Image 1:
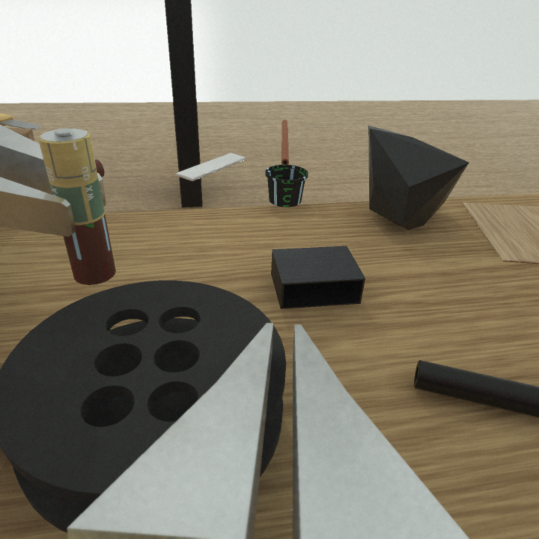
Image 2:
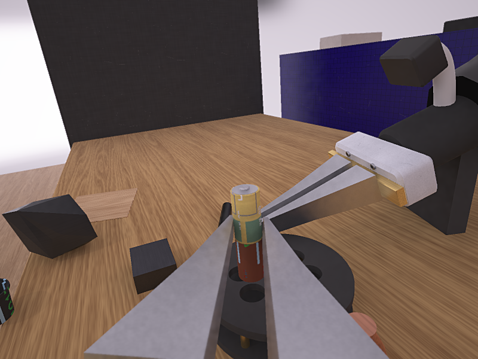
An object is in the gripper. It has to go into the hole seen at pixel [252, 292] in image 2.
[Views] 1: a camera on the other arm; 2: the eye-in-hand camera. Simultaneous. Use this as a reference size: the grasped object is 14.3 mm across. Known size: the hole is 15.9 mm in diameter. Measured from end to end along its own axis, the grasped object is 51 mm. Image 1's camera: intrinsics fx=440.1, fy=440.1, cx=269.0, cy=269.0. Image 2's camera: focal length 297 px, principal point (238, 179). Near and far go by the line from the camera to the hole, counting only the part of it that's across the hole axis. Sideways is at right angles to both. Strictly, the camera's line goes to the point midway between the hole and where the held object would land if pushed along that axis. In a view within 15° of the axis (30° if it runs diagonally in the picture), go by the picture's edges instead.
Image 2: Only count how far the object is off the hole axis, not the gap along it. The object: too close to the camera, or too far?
Too close

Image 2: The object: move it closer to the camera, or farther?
Farther

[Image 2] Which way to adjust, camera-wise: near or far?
Far.
